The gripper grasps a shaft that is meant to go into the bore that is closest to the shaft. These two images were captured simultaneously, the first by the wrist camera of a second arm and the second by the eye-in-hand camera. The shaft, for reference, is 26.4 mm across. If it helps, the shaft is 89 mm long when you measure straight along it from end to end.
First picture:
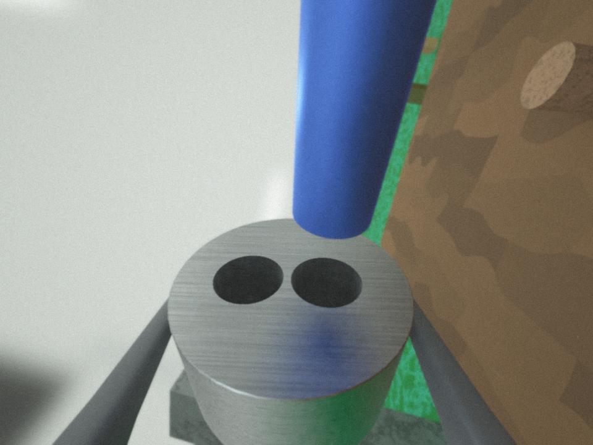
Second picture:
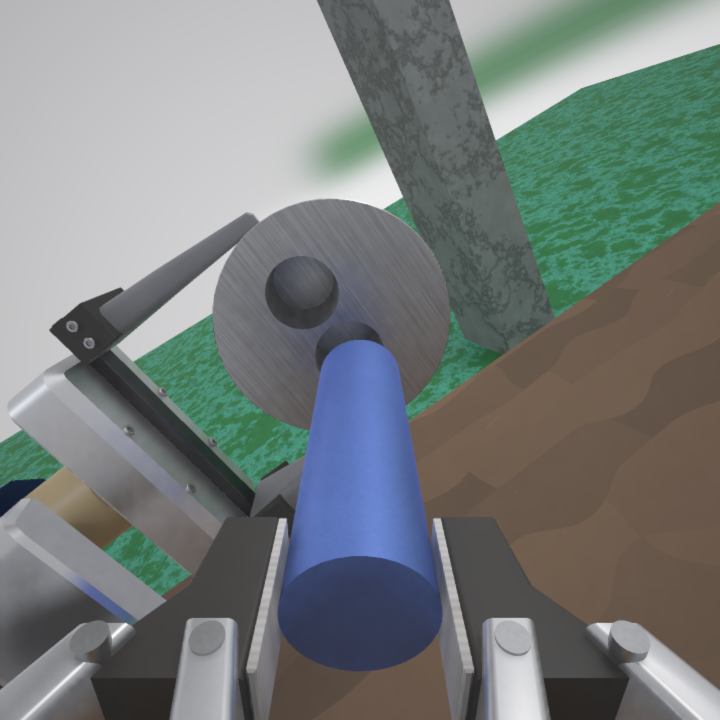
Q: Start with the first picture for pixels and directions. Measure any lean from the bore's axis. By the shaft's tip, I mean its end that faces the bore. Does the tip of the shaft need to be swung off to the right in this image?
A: Yes.
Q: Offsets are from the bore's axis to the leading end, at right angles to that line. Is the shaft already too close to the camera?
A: No
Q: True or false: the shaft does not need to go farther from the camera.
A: True
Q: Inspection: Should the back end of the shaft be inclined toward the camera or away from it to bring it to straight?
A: The back end should be inclined 8° away from the camera.
